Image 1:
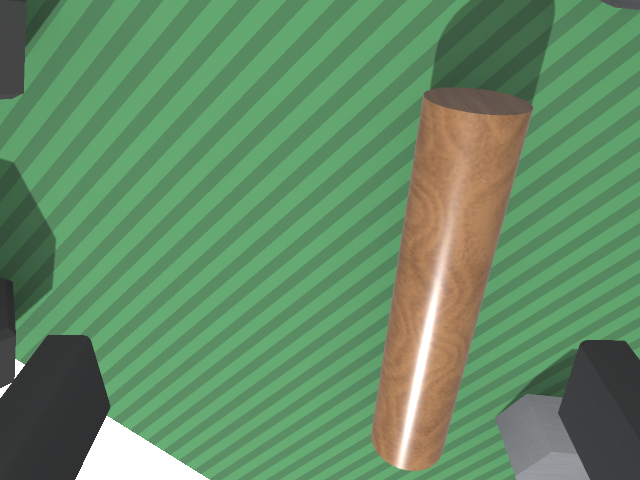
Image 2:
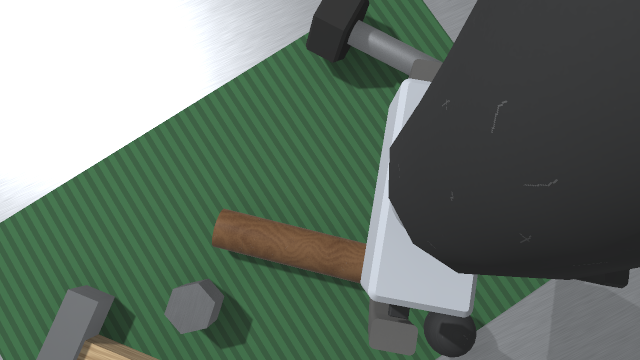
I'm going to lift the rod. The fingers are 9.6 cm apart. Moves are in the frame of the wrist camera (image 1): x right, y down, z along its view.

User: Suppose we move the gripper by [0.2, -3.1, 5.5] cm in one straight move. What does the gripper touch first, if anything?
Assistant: Nothing

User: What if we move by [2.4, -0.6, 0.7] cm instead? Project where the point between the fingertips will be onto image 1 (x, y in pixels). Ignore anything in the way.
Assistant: [442, 340]

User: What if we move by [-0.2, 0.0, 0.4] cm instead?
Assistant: [323, 370]
